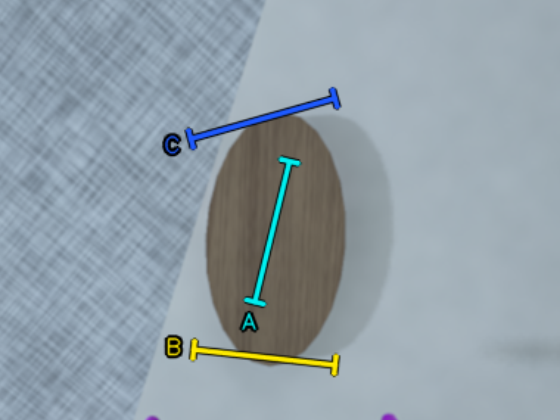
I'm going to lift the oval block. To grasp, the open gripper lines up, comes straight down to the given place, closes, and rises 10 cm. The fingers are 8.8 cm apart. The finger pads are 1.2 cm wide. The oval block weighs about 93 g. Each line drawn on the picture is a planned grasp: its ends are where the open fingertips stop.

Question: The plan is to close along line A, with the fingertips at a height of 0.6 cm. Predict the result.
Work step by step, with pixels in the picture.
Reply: Open fingertips: (254, 301) and (289, 161)
Way in: a finger hits the oval block at (296, 158).
Answer: A finger hits the oval block on the way in.
